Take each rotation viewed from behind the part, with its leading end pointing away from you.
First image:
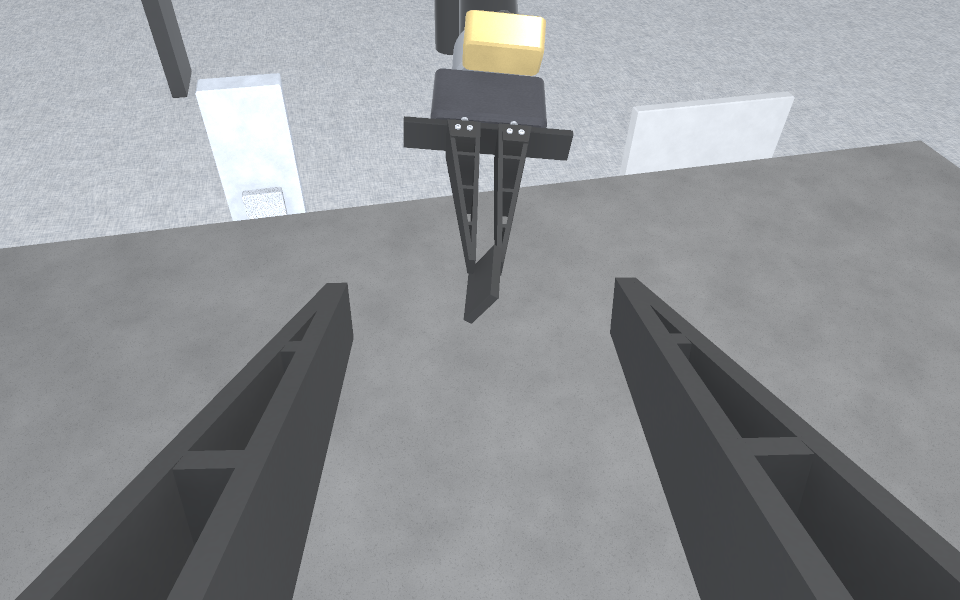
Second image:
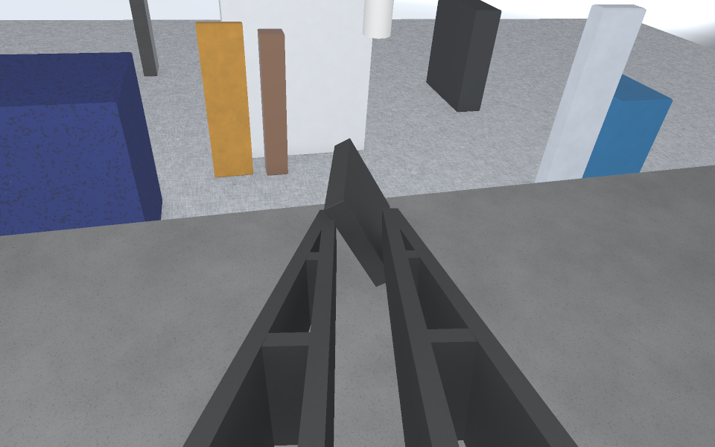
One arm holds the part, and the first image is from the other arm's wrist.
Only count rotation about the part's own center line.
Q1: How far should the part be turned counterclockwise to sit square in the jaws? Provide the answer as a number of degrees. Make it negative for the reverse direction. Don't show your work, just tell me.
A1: -28.4
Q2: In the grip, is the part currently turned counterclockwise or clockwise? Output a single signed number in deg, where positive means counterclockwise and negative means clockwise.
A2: 28.4
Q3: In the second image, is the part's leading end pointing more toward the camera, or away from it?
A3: Away
